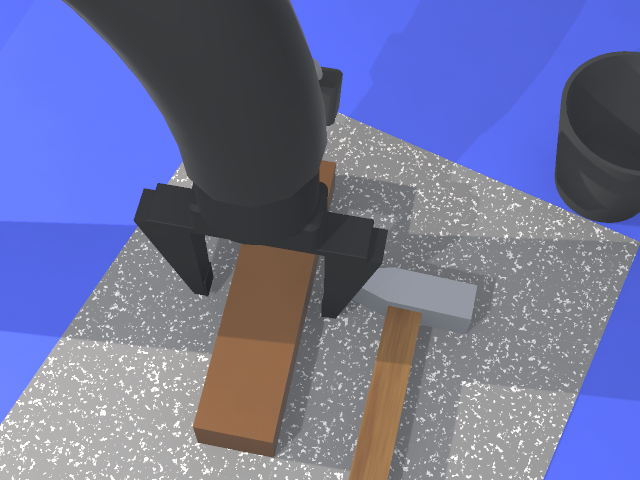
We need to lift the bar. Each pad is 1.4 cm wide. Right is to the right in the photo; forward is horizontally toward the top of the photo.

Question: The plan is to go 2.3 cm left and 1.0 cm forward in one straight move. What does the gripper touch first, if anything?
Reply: The bar
